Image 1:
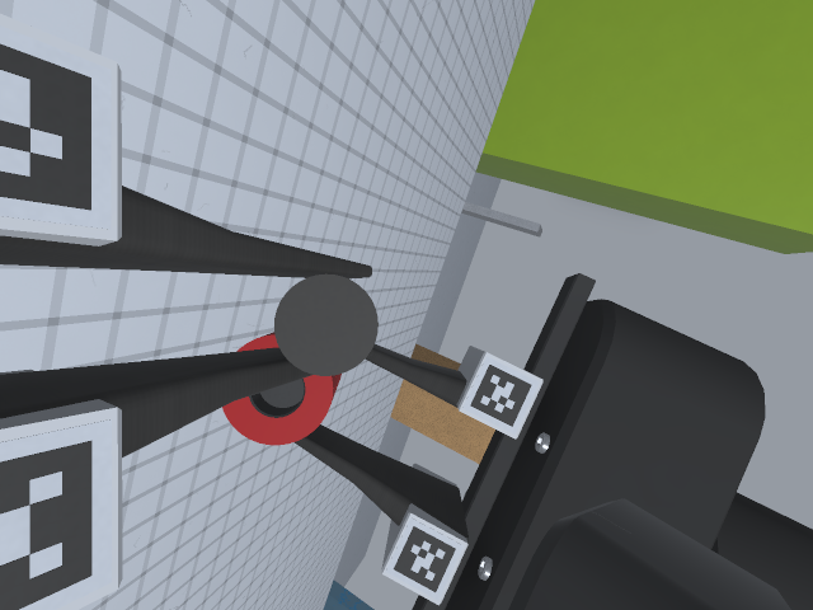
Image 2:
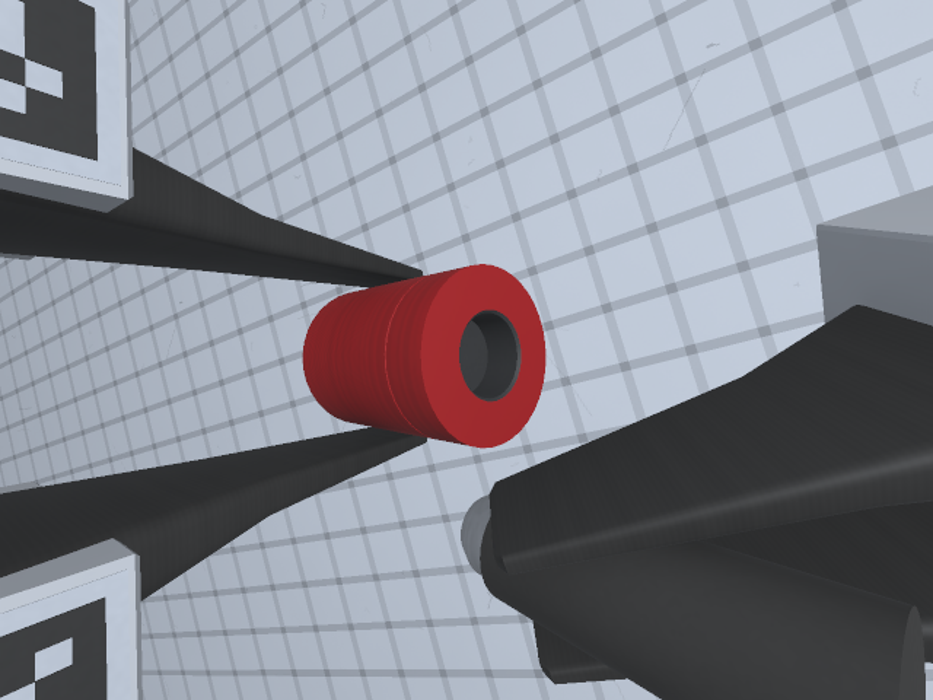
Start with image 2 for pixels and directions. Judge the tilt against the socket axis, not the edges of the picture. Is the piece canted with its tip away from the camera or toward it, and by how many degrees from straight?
Tip away from the camera, 5°

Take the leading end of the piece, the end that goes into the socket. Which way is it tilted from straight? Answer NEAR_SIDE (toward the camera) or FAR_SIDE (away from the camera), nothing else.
FAR_SIDE

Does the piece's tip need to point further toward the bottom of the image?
Yes

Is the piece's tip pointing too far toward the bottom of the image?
No

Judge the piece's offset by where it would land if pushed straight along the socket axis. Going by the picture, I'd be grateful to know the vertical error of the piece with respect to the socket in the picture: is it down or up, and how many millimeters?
Down, 25 mm

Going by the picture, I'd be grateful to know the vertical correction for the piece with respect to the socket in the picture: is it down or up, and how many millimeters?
Up, 25 mm
